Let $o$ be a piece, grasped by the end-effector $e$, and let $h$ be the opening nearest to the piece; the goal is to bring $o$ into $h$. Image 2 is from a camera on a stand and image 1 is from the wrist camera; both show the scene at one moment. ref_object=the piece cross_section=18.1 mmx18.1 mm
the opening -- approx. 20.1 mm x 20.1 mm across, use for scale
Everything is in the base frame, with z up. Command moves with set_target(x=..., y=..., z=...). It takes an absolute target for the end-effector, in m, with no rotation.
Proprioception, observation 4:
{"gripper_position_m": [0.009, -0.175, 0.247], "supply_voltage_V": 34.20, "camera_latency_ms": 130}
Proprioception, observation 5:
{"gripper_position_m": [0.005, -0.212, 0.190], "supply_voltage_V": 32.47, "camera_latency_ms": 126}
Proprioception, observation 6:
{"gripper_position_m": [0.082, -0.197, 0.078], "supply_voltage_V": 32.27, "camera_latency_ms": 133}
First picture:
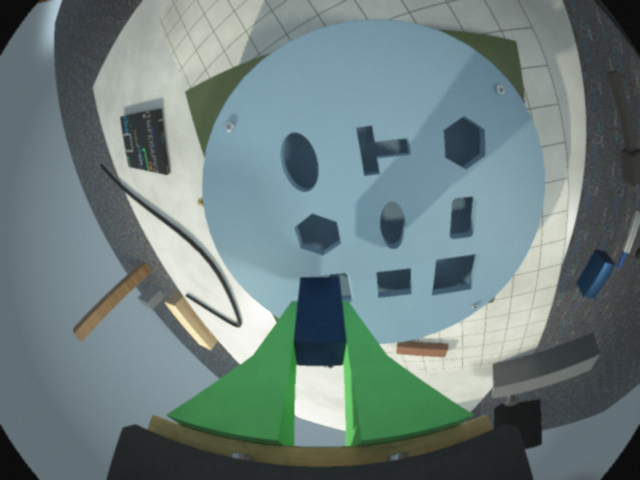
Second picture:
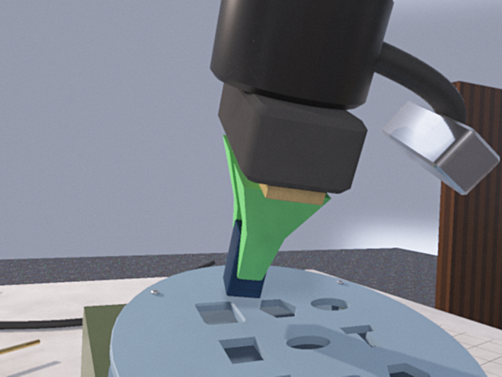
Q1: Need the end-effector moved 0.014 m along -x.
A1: set_target(x=0.068, y=-0.197, z=0.078)
